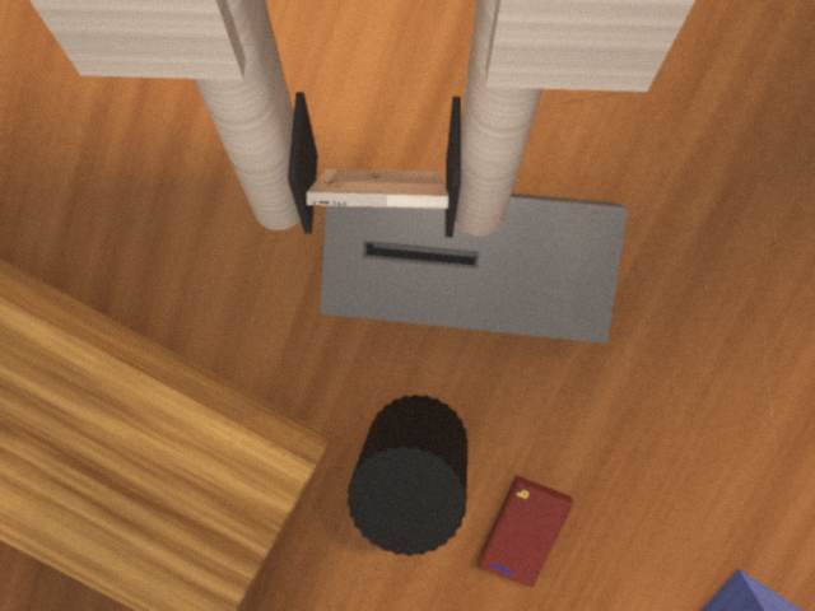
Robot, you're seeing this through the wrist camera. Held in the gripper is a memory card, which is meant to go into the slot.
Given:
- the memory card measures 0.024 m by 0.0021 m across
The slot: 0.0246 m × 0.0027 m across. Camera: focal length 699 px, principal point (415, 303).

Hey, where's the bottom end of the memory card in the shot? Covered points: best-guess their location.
(382, 175)
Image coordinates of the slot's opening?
(420, 254)
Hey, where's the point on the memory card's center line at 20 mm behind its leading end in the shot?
(379, 189)
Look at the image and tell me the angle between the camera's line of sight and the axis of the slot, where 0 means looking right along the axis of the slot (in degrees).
10°
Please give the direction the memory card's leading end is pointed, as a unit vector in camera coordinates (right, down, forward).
[-0.02, -0.31, 0.95]
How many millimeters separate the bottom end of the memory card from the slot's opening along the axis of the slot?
Can't tell exactly from nearly end-on: probably 0 to 15 mm. A look from the side would settle it.
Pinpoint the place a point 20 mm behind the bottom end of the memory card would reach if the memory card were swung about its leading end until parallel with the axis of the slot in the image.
(368, 180)
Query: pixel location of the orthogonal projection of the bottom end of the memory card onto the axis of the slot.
(419, 257)
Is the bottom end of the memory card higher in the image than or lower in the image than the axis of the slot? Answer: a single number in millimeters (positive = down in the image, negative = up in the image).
-17
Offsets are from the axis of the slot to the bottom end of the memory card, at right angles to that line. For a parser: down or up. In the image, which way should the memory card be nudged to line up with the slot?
down
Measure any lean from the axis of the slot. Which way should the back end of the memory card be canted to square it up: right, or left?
It should be canted left.
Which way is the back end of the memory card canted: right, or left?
It's canted right.
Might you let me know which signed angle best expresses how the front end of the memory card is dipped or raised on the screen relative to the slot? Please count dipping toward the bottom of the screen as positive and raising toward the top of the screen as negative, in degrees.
-5°
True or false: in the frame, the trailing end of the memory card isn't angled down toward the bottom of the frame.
False
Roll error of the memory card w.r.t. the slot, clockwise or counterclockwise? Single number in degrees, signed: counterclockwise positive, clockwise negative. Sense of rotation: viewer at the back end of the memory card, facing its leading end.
3
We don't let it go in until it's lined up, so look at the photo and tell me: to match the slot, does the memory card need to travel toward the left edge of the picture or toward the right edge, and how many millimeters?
Toward the right edge, 8 mm
